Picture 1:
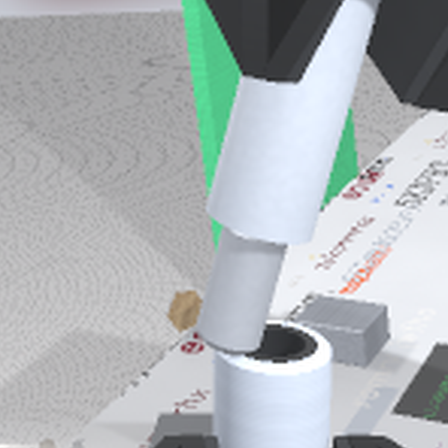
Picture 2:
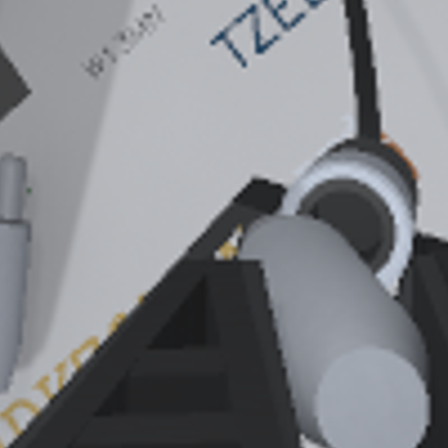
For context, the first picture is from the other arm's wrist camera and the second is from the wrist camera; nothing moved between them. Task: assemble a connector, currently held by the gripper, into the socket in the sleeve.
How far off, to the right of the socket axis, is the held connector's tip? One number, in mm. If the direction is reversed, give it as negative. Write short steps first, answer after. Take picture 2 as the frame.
Leading end at (276, 249), socket at (344, 229)
Gap along the axis ≈ 1.2 mm
Pushed straight in, it lands at (278, 247)
Its miss has a component of 67.5 px left
Scale that way ≈ 13.22 px/mm
Offset = 67.5 / 13.22 = 5.1 mm
=> -5.1

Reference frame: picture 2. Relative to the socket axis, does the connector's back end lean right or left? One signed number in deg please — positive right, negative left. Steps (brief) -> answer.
Leading end at (276, 249)
30 mm back along its center line: (344, 360)
If it were straight, that would be at (224, 314)
The difference has a component of 116.8 px right
At about 17.56 px/mm, that's 116.8 / 17.56 = 6.7 mm
Its back end leans asin(6.7 / 30) = 13° that way, so its leading end points left
=> 13

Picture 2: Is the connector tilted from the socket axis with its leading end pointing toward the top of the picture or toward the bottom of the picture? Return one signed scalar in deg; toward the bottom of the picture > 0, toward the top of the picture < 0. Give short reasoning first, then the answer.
Leading end at (276, 249)
30 mm back along its center line: (344, 360)
If it were straight, that would be at (224, 314)
The difference has a component of 44.1 px toward the bottom of the picture
At about 18.8 px/mm, that's 44.1 / 18.8 = 2.3 mm
Its back end leans asin(2.3 / 30) = 4° that way, so its leading end points toward the top of the picture
=> -4

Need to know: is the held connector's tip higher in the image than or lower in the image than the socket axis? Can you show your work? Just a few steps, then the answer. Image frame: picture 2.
Leading end at (276, 249), socket at (344, 229)
Gap along the axis ≈ 1.2 mm
Pushed straight in, it lands at (278, 247)
Its miss has a component of 19.4 px toward the bottom of the picture
Scale that way ≈ 13.91 px/mm
Offset = 19.4 / 13.91 = 1.4 mm
=> Lower
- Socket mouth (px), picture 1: (272, 342)
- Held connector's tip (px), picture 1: (225, 344)
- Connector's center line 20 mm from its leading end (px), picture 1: (287, 118)
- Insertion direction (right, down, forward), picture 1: [0.00, 0.99, 0.16]
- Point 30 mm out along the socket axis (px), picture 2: (314, 288)
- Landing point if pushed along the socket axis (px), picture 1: (225, 357)
